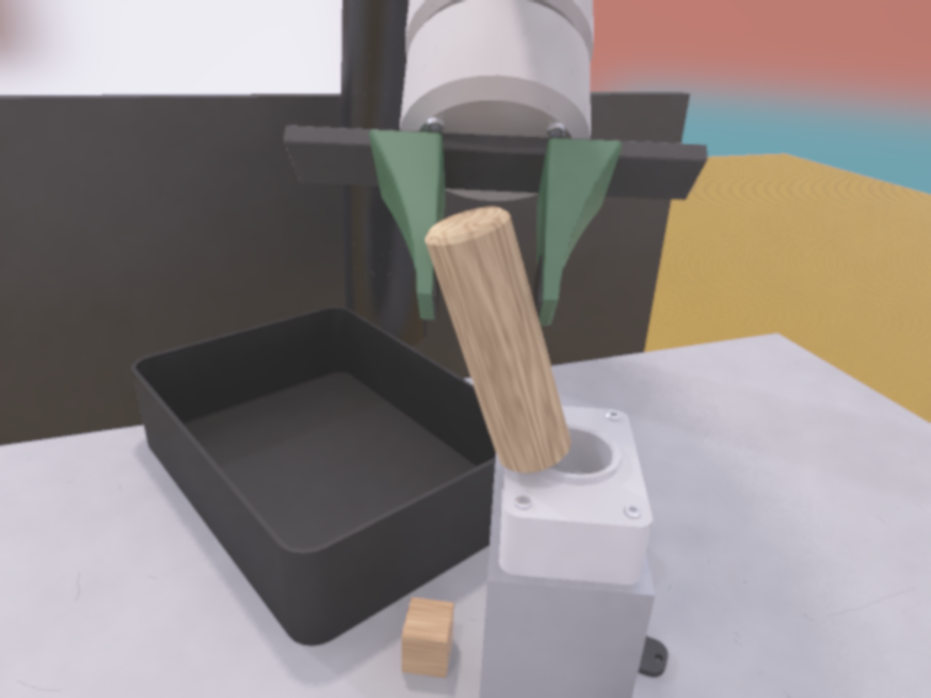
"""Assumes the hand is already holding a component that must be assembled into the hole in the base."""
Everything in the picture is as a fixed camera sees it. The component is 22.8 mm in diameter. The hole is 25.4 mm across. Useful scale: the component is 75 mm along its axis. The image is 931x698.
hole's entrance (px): [572, 448]
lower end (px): [535, 451]
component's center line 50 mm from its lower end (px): [491, 307]
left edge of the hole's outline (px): [533, 442]
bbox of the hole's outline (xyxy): [533, 426, 613, 472]
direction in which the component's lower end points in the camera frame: [0.29, 0.86, 0.43]
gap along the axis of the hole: 4 mm
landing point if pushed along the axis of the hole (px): [534, 462]

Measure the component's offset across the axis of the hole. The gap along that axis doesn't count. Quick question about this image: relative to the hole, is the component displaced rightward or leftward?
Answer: It's displaced leftward.

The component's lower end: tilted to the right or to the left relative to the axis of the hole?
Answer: right

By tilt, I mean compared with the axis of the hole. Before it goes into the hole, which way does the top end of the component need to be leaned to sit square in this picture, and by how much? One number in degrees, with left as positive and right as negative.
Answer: -18.5°

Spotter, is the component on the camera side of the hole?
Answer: Yes

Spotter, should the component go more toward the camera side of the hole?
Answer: No
